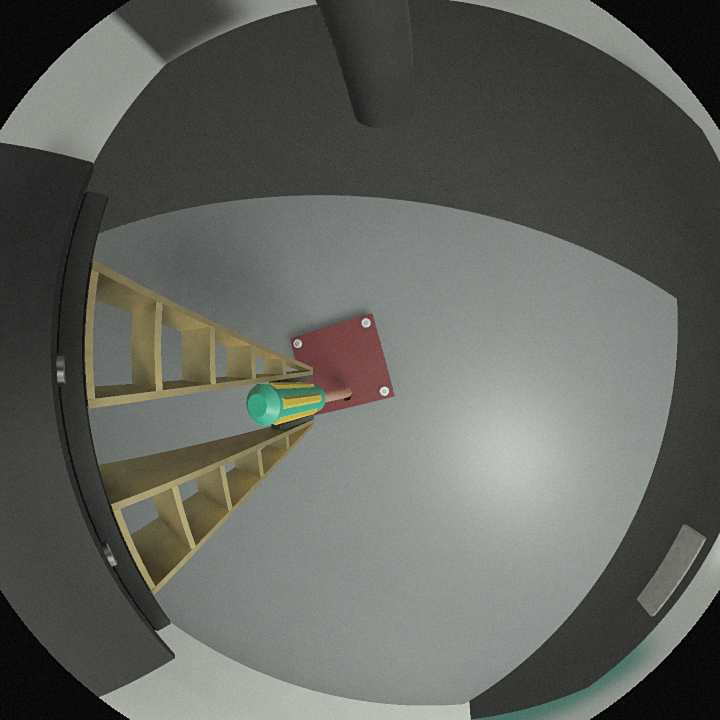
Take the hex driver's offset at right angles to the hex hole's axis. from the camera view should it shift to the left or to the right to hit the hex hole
to the left
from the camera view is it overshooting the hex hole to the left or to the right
to the right
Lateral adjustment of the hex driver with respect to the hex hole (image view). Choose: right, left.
Left
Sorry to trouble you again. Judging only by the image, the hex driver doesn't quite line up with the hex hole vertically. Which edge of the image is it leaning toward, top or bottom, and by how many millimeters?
Top, 4.0 mm
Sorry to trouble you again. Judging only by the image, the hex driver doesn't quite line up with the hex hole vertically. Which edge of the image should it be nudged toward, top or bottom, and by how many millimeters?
Bottom, 4.0 mm
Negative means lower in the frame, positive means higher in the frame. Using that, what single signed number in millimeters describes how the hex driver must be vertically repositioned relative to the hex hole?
-4.0 mm
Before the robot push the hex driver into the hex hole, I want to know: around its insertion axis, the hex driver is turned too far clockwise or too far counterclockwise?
Too far clockwise
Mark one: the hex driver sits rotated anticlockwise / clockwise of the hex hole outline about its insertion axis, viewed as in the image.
clockwise
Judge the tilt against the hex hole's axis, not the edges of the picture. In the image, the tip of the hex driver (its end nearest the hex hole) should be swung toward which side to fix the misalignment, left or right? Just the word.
left
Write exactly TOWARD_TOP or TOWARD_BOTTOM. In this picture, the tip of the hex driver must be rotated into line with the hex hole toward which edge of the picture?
TOWARD_TOP
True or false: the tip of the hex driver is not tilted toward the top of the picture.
True
